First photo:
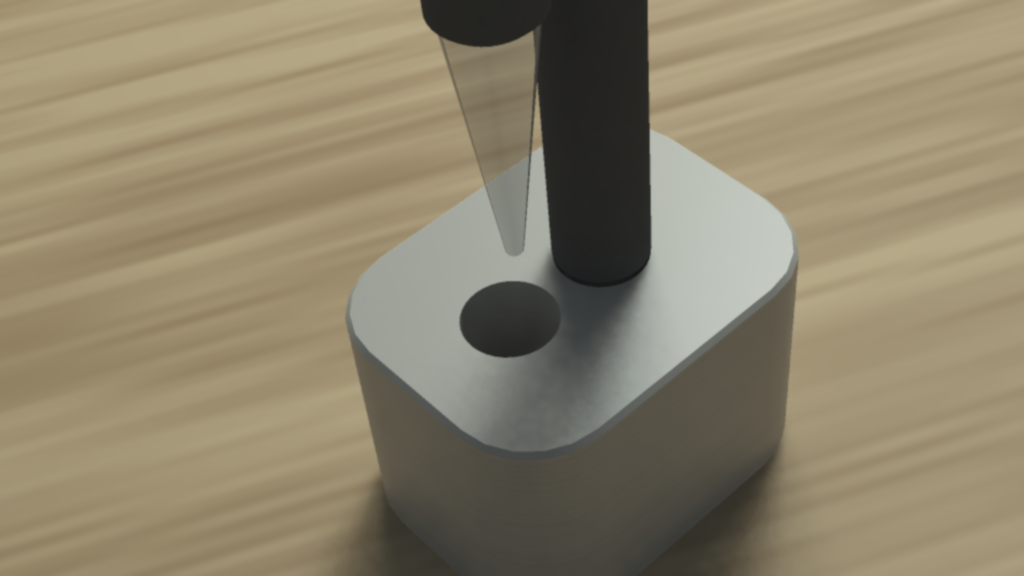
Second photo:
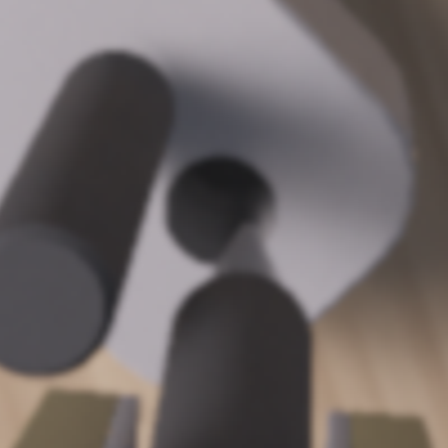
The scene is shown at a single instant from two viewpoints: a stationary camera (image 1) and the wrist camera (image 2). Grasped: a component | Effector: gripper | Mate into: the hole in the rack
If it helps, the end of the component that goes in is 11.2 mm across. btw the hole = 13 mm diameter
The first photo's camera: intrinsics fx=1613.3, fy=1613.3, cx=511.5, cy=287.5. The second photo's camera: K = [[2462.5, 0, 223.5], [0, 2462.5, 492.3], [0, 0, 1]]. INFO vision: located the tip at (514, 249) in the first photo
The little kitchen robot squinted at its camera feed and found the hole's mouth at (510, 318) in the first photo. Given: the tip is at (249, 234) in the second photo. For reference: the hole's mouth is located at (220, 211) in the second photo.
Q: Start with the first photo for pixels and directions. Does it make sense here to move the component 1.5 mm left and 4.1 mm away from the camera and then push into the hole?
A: Yes. It's already straight, so go ahead.
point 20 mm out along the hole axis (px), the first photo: (497, 206)
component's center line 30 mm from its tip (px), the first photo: (492, 53)
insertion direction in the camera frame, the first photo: [0.08, 0.67, 0.74]
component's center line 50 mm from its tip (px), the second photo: (236, 388)
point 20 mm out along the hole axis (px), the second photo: (211, 260)
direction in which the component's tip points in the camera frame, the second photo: [0.03, -0.36, 0.93]
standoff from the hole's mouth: 16.8 mm
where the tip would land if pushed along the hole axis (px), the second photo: (255, 195)
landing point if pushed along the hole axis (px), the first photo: (524, 341)
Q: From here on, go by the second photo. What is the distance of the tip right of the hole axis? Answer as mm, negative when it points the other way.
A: +3.9
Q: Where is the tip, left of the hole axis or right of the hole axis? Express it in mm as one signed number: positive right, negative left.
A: +3.9
